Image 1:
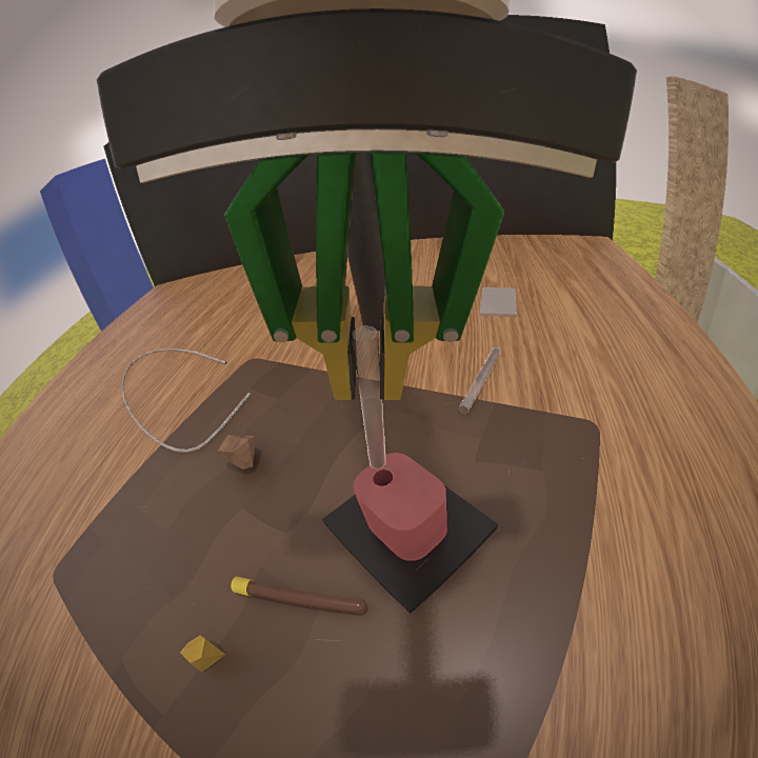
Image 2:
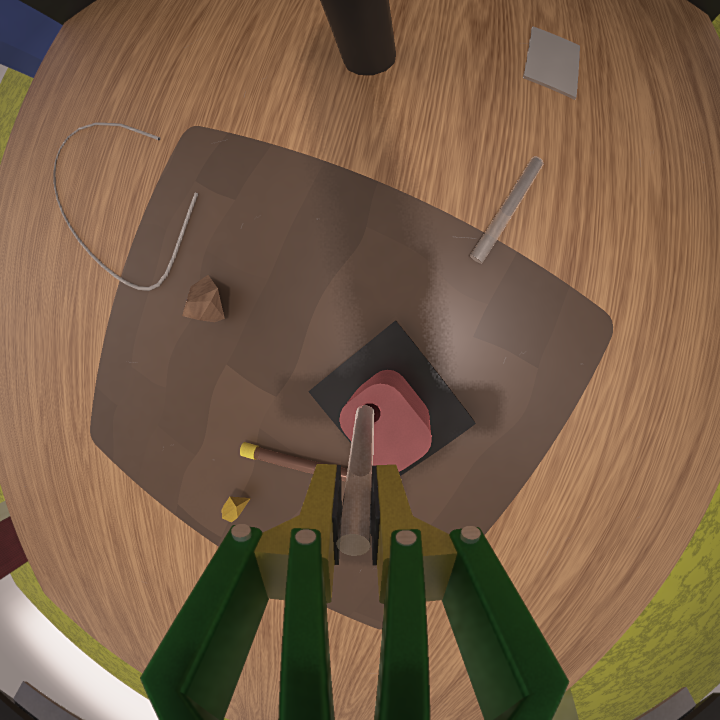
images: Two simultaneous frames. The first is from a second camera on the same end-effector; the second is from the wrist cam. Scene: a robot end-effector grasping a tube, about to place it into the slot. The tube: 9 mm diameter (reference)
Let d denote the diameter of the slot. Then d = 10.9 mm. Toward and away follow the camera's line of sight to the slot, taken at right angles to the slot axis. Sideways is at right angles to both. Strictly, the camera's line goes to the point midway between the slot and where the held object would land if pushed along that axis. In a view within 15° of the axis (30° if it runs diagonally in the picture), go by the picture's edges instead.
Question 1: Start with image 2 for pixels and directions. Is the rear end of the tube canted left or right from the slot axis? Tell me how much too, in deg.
9° right
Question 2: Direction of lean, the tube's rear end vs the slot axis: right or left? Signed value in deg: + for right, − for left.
9
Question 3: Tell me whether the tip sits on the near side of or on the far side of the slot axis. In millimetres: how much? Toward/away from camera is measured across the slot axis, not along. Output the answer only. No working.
2.3 mm to the near side
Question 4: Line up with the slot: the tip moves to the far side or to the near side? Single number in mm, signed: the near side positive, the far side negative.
-2.3
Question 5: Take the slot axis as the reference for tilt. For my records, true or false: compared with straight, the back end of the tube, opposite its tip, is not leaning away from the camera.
False
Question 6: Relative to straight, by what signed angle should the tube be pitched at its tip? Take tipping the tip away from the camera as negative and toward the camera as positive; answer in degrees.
-4°
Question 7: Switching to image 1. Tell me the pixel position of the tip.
(377, 463)
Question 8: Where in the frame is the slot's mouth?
(382, 476)
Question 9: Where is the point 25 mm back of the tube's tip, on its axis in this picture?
(375, 436)
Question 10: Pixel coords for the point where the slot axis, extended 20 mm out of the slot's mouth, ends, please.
(376, 454)
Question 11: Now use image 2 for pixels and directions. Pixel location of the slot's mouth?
(370, 413)
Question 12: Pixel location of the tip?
(365, 412)
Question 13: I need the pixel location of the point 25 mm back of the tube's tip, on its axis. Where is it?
(363, 436)
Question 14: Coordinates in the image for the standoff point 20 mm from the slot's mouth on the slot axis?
(364, 426)
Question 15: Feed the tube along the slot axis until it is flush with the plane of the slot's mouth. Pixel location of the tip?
(367, 407)
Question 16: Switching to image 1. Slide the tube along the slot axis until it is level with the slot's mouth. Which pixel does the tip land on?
(380, 472)
